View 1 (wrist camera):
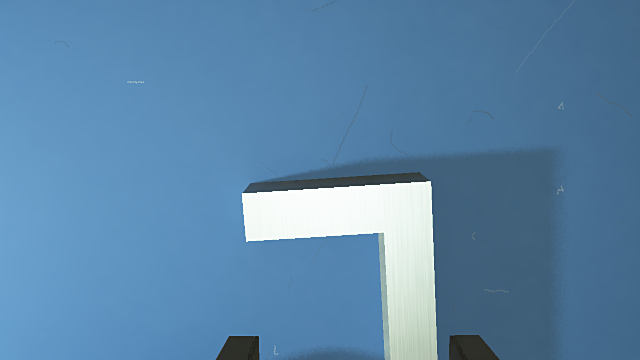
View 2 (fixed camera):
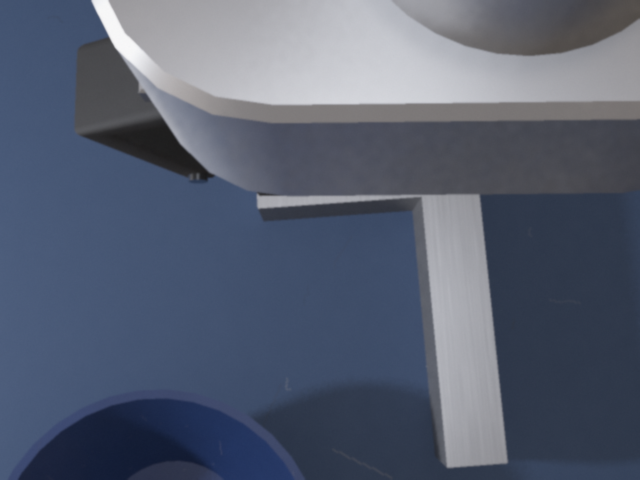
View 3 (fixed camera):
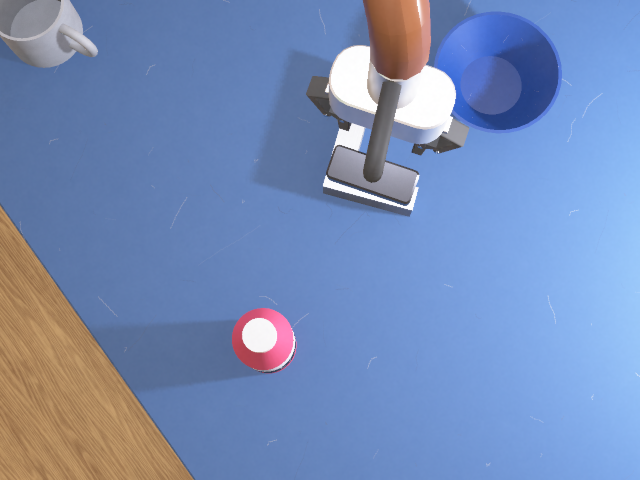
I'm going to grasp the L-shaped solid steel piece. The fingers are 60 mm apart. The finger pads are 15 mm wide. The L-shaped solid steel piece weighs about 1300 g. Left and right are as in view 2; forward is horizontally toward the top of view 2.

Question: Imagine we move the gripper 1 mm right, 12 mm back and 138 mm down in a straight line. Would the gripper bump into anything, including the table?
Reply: Yes
